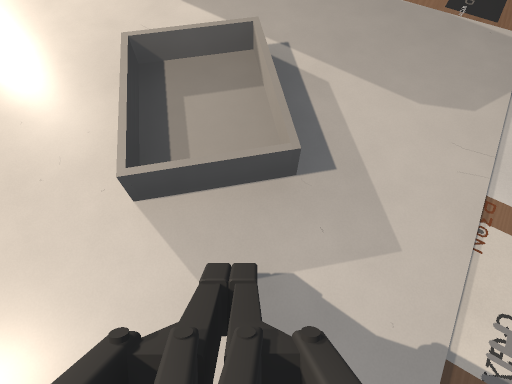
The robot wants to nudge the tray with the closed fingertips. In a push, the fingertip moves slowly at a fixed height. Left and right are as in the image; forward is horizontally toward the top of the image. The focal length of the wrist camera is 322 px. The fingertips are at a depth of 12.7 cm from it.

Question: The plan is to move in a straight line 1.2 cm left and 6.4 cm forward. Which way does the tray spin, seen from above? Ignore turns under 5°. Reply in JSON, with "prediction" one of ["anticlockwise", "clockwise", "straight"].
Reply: {"prediction": "straight"}

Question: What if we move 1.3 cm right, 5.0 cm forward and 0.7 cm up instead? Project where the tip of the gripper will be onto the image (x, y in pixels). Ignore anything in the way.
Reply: (262, 172)

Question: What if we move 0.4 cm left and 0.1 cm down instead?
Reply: (222, 288)

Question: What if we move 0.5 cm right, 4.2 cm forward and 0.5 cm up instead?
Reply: (246, 189)
